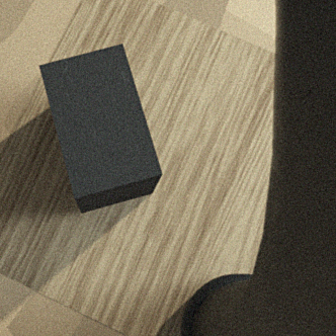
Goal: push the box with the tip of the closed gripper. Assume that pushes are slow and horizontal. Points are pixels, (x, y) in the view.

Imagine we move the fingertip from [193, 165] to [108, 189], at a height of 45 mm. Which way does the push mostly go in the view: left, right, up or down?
left

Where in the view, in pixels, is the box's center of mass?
[100, 135]

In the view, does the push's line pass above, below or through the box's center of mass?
Below it

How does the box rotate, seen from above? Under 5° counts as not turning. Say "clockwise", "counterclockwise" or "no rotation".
clockwise
